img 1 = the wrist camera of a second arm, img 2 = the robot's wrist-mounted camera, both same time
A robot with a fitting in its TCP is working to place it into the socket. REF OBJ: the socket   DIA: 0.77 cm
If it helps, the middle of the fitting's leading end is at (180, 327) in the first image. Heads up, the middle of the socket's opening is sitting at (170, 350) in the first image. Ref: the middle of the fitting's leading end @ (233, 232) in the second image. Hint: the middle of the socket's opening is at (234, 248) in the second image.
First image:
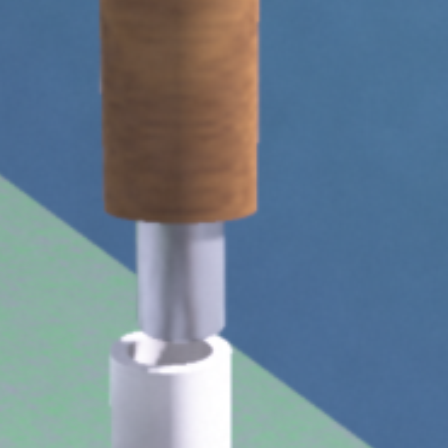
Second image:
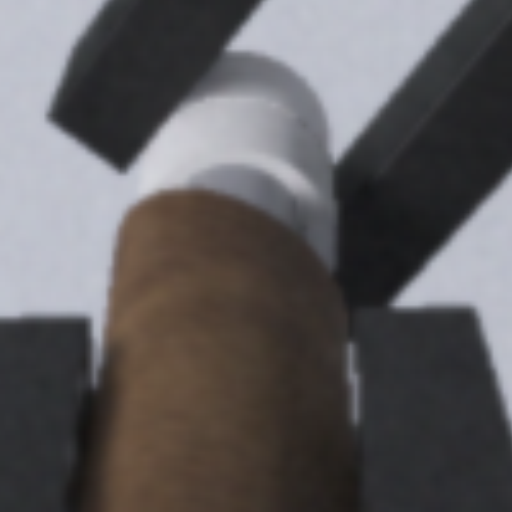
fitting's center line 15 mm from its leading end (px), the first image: (179, 158)
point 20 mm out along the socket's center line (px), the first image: (168, 126)
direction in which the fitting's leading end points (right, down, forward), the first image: [0.00, 0.90, 0.43]
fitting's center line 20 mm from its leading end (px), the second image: (230, 341)
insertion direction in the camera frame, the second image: [-0.02, -0.29, 0.96]
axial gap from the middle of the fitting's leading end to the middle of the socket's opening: 3 mm
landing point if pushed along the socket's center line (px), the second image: (233, 219)
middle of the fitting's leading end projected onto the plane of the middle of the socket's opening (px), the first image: (181, 355)

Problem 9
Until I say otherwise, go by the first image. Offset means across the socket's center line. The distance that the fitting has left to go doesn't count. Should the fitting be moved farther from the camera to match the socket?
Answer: Yes

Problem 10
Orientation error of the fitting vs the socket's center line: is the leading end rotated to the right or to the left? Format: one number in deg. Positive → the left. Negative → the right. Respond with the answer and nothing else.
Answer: 0

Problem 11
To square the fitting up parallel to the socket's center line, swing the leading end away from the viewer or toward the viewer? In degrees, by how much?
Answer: 0 degrees
